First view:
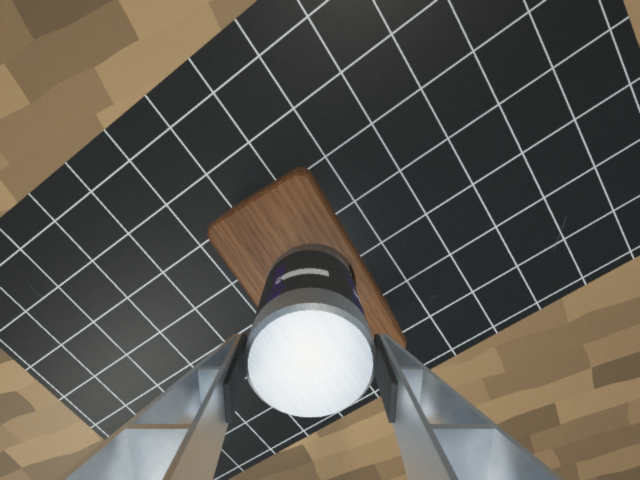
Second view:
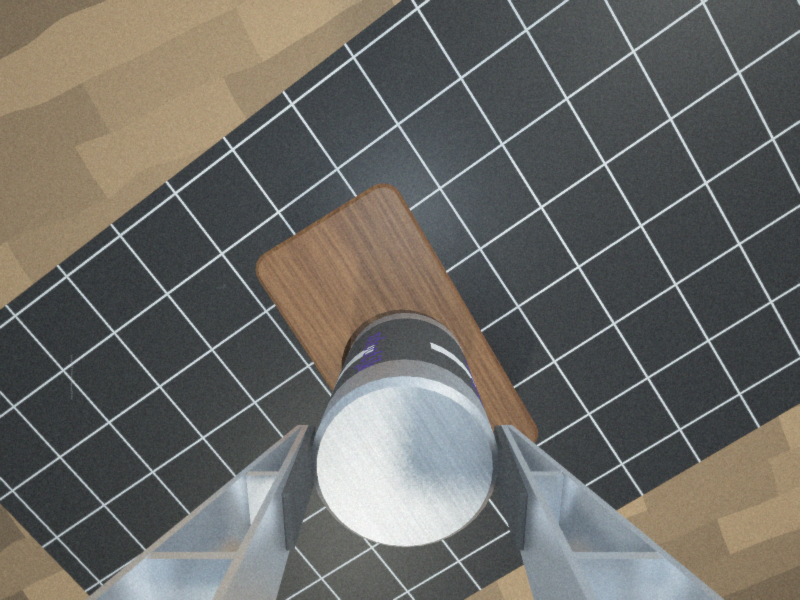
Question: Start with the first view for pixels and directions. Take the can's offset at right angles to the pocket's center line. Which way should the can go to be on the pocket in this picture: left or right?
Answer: right

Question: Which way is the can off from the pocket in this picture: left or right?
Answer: left

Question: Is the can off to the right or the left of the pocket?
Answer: It's off to the left.
